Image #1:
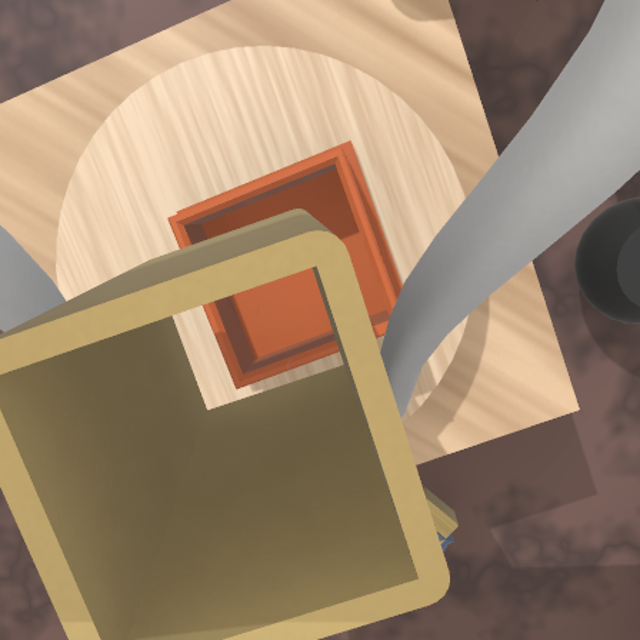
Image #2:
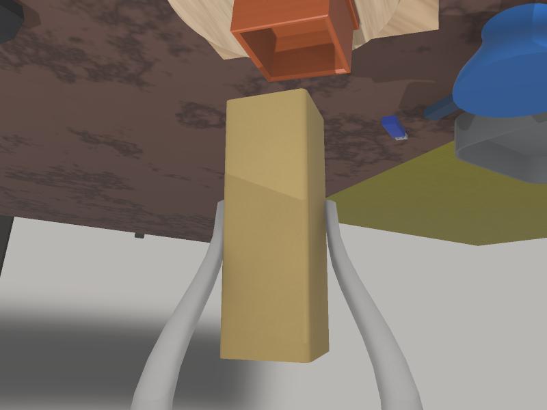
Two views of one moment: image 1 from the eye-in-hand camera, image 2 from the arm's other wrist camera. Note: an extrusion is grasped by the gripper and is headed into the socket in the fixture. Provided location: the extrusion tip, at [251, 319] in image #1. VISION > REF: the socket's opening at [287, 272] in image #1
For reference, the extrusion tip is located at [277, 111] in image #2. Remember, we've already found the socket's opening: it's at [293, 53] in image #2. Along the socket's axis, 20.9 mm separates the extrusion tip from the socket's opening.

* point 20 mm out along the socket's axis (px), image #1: [276, 281]
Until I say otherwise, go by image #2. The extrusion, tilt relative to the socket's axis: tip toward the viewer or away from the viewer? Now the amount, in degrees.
1° toward
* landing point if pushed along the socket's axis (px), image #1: [265, 306]
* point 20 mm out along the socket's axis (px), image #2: [289, 102]
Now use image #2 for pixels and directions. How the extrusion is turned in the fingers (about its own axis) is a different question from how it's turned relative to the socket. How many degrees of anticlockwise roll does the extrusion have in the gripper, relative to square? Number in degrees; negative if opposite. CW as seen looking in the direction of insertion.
+19
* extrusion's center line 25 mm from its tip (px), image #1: [245, 343]
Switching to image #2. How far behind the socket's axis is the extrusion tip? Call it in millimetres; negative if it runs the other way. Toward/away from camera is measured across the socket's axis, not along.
+6.6
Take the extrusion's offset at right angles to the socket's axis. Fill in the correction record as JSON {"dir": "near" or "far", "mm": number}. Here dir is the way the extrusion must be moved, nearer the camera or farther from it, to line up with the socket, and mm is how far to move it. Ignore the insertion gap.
{"dir": "near", "mm": 6.6}
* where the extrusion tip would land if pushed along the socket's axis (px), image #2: [282, 62]
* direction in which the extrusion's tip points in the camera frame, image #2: [0.00, -0.98, 0.20]
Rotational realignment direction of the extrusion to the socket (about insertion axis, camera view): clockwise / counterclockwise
counterclockwise
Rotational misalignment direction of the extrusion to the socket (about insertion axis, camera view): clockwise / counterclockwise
clockwise
